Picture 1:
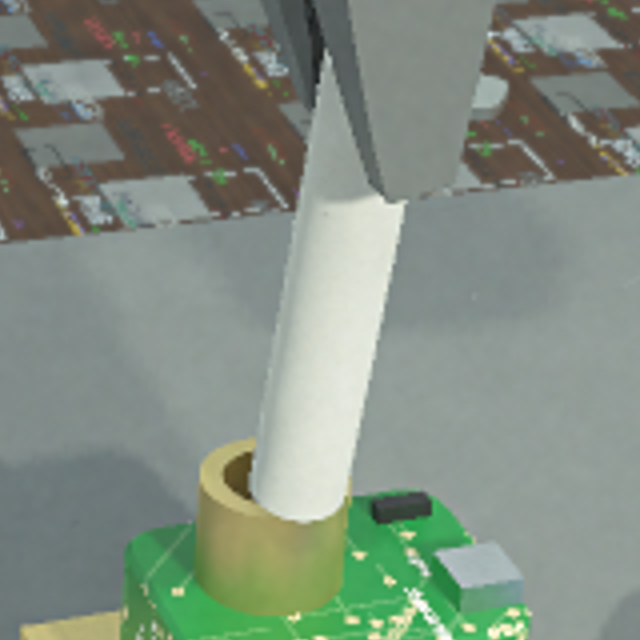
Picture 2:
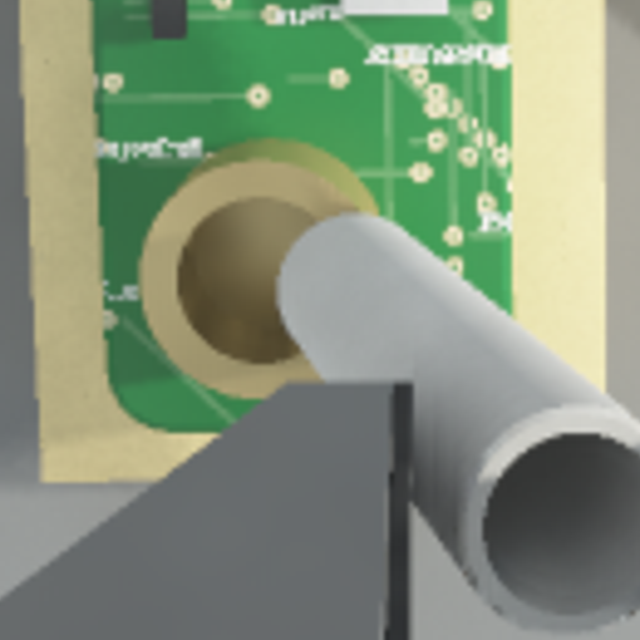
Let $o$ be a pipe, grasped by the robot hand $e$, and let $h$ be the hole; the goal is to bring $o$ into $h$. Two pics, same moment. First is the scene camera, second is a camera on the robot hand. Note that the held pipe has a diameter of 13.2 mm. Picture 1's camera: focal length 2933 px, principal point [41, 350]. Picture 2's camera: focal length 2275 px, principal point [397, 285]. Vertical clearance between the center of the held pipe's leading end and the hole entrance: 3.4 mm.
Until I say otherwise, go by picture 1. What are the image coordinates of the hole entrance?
[275, 477]
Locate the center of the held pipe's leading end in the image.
[297, 487]
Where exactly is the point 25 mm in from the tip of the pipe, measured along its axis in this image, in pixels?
[323, 349]
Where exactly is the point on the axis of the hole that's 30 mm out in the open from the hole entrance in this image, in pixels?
[289, 288]
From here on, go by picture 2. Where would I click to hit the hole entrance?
[261, 281]
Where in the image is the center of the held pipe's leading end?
[354, 289]
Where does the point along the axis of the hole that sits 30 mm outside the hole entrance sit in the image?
[233, 353]
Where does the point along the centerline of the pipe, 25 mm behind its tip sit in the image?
[410, 349]
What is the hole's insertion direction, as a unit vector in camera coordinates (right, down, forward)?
[0.01, -0.18, 0.98]
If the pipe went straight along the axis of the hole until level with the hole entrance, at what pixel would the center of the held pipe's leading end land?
[355, 282]
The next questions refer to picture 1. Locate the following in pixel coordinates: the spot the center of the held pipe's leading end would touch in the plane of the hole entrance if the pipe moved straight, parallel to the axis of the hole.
[295, 508]
